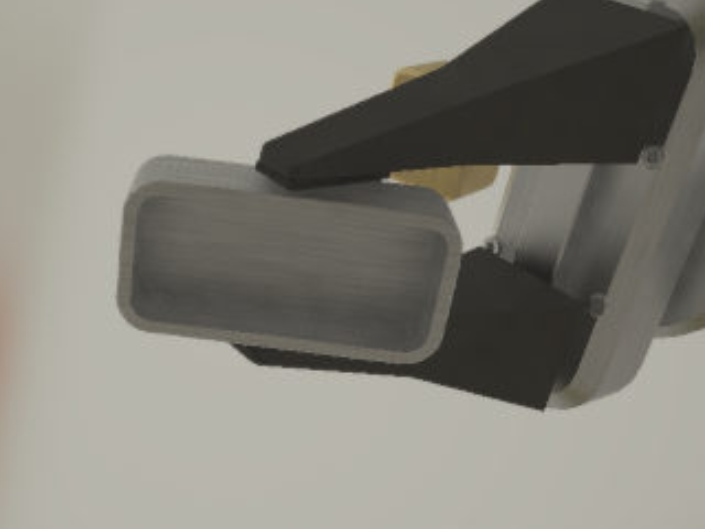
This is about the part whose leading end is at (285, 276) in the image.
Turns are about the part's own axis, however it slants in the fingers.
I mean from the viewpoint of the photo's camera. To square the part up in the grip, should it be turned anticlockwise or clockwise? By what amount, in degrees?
clockwise, 3.2°
